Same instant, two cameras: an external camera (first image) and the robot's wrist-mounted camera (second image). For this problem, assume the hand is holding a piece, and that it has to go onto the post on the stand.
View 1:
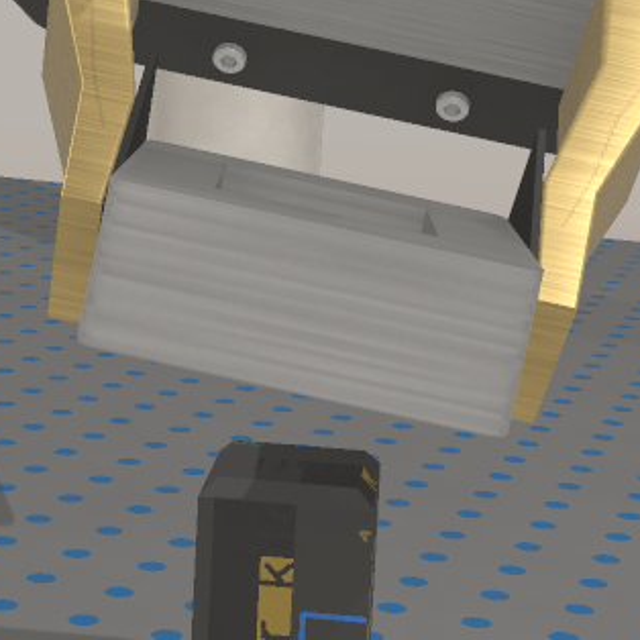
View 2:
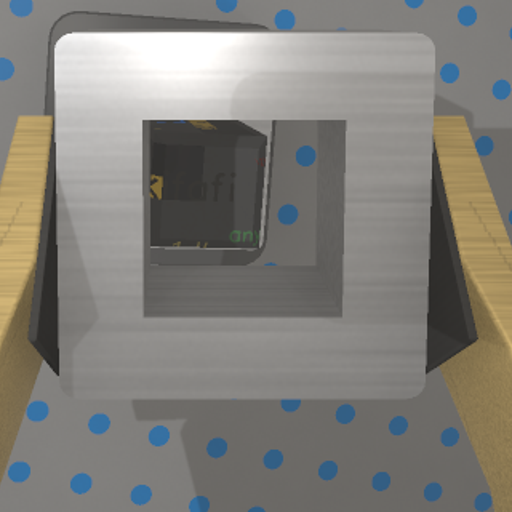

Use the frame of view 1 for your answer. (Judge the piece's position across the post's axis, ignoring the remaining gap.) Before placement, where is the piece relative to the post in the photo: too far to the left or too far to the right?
It's too far to the left.

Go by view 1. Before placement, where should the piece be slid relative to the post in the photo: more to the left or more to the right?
It should be slid more to the right.

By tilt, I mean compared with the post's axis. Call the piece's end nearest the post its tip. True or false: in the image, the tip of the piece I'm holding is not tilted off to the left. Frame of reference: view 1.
False

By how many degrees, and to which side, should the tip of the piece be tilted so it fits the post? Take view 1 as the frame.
9° to the right

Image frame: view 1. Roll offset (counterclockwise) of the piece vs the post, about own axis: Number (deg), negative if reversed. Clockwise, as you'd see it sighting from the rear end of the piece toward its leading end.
4

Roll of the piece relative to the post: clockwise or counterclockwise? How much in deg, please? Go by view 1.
4° counterclockwise

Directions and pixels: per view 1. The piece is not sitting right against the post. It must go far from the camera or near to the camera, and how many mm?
Far from the camera, by 5.0 mm.

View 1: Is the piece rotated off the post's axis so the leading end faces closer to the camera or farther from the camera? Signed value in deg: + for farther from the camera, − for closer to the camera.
-1

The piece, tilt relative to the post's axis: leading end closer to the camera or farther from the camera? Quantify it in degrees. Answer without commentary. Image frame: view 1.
1° closer
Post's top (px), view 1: (293, 463)
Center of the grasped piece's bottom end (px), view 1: (293, 349)
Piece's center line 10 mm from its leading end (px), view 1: (311, 268)
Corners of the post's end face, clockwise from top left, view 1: (234, 439), (365, 450), (357, 488), (217, 476)
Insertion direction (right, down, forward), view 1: [-0.05, 1.00, 0.07]
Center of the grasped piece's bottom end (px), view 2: (233, 184)
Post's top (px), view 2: (209, 193)
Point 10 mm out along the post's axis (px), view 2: (221, 207)
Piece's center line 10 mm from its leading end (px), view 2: (238, 201)
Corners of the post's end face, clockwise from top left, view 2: (166, 144), (258, 148), (251, 241), (159, 239)
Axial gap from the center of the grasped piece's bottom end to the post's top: 0.0153 m
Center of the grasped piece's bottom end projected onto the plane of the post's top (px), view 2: (213, 165)
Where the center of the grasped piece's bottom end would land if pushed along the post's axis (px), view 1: (287, 474)

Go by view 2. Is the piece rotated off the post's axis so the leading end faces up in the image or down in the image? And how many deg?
1° up
